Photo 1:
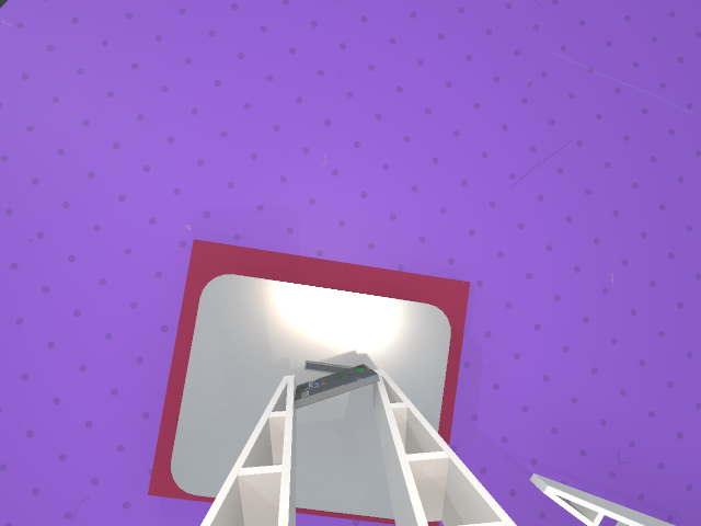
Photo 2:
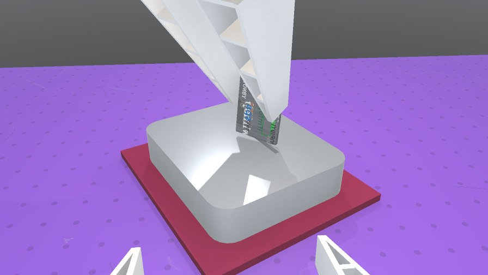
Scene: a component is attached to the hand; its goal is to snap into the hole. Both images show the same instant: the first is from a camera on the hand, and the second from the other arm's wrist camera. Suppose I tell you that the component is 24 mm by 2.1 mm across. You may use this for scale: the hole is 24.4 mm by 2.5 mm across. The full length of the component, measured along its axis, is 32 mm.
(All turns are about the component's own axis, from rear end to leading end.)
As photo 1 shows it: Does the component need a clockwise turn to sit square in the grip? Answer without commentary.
yes

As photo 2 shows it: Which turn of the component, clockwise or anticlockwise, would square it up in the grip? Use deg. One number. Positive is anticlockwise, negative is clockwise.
-14

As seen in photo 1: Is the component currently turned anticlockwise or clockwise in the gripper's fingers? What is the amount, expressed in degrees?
14° anticlockwise

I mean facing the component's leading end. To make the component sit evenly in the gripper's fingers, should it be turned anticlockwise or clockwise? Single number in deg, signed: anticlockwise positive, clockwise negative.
+14
